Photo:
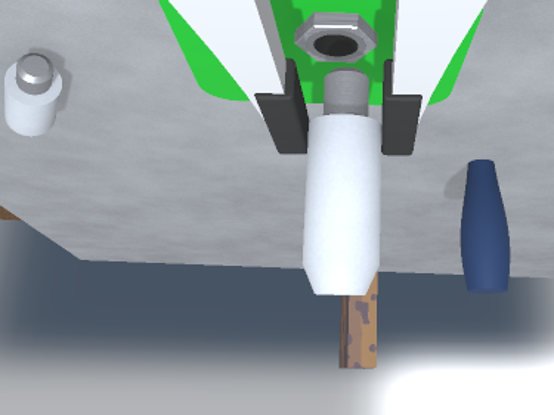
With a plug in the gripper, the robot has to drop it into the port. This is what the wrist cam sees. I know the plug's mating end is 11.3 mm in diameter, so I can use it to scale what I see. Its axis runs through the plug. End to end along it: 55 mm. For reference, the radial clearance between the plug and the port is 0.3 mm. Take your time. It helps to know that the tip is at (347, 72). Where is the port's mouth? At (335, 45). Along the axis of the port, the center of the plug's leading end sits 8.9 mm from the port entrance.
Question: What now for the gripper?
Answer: Swing the plug's rear end 6° towards the camera, pivoting on its tip. Move the plug 3 mm left and 2 mm away from the camera. Then guide it straight in.
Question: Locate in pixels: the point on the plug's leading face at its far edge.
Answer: (346, 78)
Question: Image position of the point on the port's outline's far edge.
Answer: (335, 56)
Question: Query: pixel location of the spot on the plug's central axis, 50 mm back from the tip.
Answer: (340, 271)
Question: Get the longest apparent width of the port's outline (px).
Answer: 45 px
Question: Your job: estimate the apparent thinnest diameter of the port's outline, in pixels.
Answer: 22 px
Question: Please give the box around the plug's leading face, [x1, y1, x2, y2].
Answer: [331, 66, 362, 78]
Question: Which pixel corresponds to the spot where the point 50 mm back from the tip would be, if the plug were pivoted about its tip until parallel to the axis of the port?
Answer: (341, 268)
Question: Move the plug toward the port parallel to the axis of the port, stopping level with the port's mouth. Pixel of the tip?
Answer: (347, 42)
